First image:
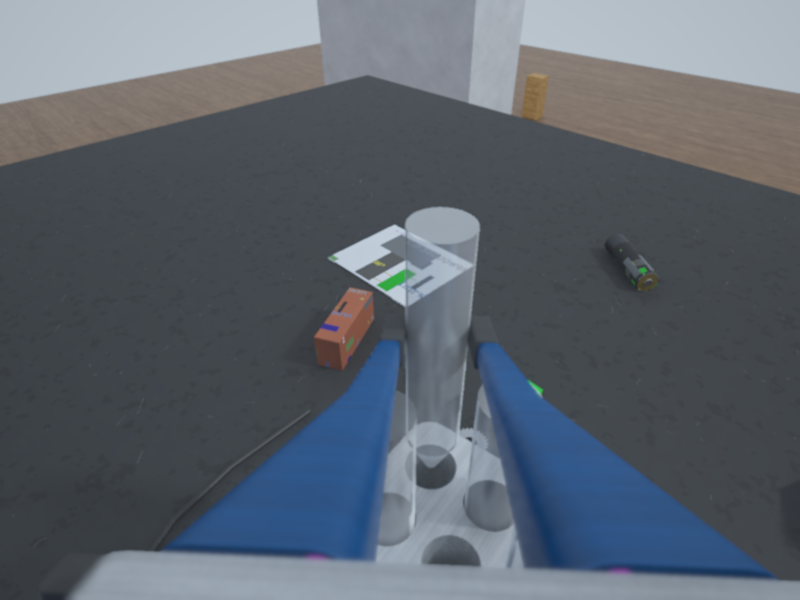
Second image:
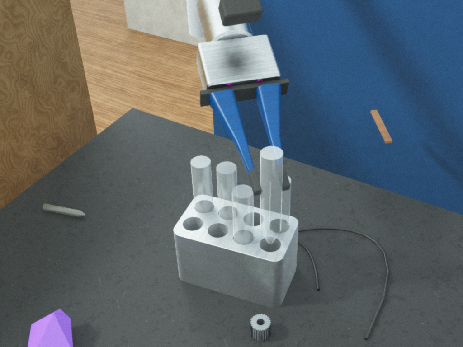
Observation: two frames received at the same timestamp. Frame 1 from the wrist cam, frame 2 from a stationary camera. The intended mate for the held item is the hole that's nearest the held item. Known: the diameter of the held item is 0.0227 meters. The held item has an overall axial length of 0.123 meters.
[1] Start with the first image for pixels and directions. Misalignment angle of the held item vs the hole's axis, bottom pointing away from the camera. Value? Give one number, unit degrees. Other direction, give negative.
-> 0
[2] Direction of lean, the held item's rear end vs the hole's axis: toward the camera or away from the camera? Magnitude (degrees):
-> 0°
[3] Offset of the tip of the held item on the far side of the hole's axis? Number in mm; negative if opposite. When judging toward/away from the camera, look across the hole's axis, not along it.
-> -0.1
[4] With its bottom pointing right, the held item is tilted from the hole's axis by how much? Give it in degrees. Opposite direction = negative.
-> 0
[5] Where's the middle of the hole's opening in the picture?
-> x=430, y=466
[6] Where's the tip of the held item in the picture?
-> x=430, y=462
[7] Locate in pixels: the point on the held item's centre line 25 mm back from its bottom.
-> x=432, y=427
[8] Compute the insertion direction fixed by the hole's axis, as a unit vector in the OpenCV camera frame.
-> [0.01, 0.79, 0.61]
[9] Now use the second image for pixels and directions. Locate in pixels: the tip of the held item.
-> x=270, y=242
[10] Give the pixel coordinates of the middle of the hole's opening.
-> x=270, y=244
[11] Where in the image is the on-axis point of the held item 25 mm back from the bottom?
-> x=270, y=225
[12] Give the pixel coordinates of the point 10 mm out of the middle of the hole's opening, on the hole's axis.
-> x=270, y=237
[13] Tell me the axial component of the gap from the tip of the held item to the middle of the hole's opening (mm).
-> 3.3
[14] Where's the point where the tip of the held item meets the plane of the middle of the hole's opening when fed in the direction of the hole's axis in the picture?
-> x=270, y=244
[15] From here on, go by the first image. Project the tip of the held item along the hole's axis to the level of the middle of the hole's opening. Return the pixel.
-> x=430, y=466
